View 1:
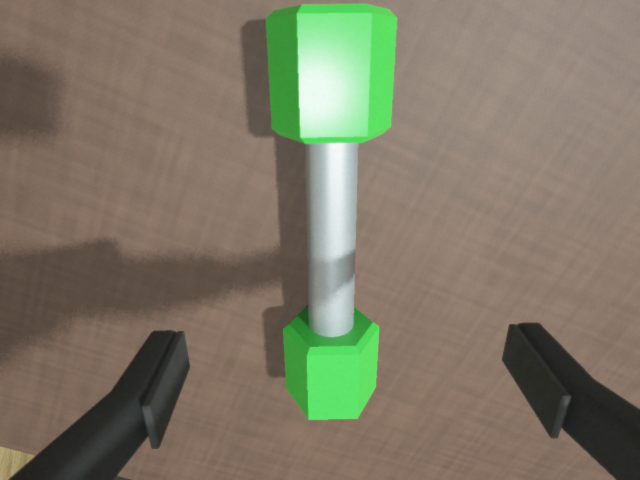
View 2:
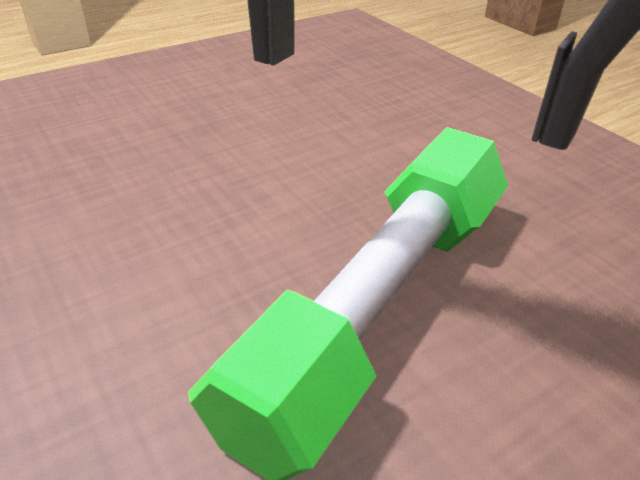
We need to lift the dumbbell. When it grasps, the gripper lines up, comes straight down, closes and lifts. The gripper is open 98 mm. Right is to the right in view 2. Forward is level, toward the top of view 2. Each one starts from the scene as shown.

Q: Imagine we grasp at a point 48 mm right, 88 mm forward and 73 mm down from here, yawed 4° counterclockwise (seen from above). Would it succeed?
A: No.

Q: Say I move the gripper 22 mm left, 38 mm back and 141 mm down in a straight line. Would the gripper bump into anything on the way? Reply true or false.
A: true

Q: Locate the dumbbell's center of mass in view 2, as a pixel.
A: [381, 267]

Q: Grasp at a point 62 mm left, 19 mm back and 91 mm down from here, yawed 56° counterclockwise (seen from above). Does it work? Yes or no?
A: No

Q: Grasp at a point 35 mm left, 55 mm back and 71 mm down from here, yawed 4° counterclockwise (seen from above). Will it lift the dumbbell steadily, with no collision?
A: No.

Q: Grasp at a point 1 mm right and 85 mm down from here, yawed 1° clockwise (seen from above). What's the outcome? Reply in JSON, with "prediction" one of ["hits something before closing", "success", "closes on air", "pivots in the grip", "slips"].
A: {"prediction": "success"}

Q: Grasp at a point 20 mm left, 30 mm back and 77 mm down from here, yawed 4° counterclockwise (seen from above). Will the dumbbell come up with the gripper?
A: No
